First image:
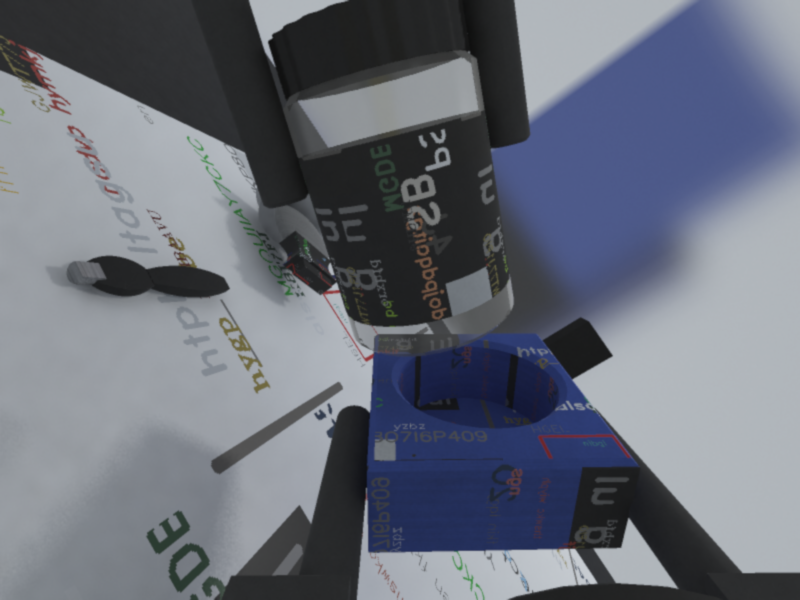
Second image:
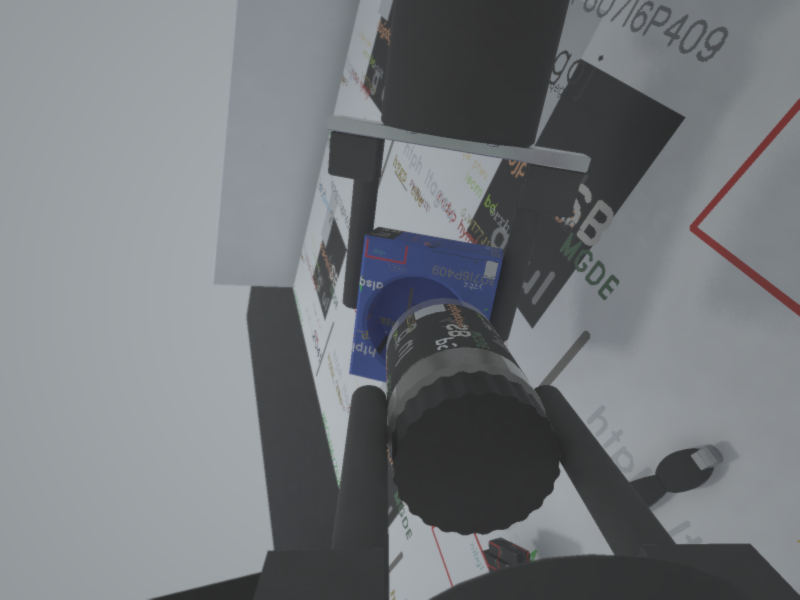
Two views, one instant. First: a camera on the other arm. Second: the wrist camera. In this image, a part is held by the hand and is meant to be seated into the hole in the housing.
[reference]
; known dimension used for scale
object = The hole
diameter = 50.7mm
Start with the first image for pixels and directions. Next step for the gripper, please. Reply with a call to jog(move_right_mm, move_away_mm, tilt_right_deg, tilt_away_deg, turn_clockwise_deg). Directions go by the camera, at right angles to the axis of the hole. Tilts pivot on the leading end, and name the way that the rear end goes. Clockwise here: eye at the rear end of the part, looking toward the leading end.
jog(14.7, 3.7, 14, 4, 0)
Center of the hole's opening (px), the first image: (476, 375)
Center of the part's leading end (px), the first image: (432, 317)
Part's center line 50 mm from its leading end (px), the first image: (392, 145)
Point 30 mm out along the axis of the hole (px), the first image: (484, 286)
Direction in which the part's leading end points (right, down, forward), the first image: [0.23, 0.90, 0.37]
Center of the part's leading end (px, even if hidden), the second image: (441, 349)
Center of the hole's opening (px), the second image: (415, 328)
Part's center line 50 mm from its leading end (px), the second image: (460, 411)
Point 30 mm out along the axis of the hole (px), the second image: (403, 352)
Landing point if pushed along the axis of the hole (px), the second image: (446, 332)
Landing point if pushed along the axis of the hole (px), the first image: (430, 377)
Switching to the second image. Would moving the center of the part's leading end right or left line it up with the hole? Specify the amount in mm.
Left, 15 mm
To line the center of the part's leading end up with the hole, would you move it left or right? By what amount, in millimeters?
Left, 15 mm
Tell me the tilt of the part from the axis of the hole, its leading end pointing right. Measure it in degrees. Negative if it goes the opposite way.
-14
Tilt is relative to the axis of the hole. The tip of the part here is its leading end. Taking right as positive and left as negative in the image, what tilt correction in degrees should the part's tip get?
14°
